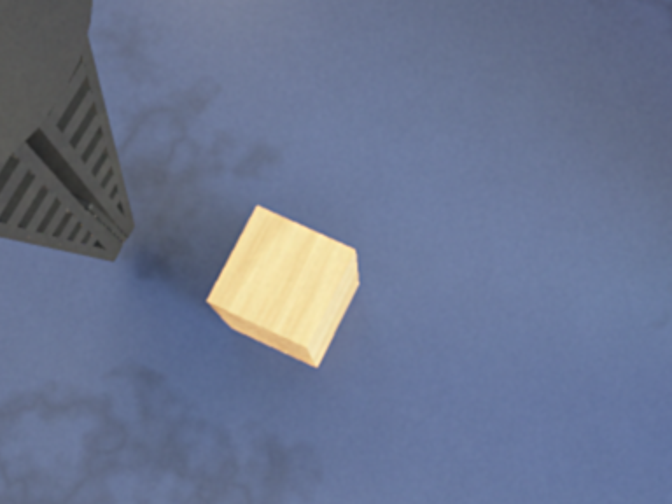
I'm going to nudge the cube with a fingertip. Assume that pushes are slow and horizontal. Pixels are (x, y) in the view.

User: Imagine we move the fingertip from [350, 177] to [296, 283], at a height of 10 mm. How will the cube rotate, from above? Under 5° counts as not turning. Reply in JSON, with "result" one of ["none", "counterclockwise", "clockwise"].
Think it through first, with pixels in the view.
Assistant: In the view, it goes mostly down.
The center of mass is at [289, 291]. Projected to the push's height, it's at [291, 296].
The push's line passes through the center of mass.
Pushing down, through the center of mass, slides it with almost no turn.
Answer: {"result": "none"}
